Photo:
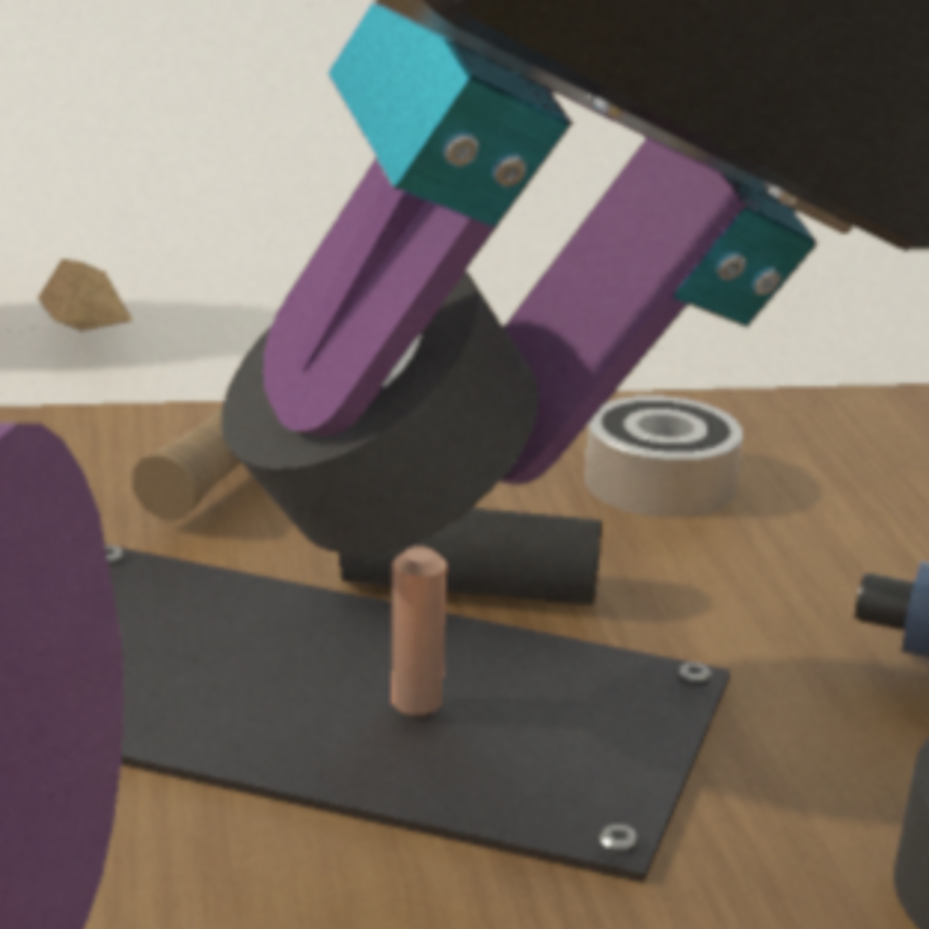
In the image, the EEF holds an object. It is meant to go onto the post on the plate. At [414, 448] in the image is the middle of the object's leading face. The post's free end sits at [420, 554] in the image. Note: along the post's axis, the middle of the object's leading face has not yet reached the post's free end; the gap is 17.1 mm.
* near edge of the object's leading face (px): [432, 538]
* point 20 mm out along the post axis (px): [422, 437]
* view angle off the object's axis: 56°
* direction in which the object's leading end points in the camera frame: [0.41, 0.58, 0.70]
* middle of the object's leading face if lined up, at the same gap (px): [422, 455]
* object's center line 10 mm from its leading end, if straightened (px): [415, 387]
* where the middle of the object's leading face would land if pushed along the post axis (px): [413, 548]

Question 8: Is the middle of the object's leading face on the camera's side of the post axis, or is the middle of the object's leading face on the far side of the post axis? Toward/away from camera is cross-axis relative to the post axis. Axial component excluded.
far side

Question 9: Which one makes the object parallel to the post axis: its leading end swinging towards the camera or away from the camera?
towards

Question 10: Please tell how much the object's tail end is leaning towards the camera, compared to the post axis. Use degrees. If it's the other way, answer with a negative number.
17
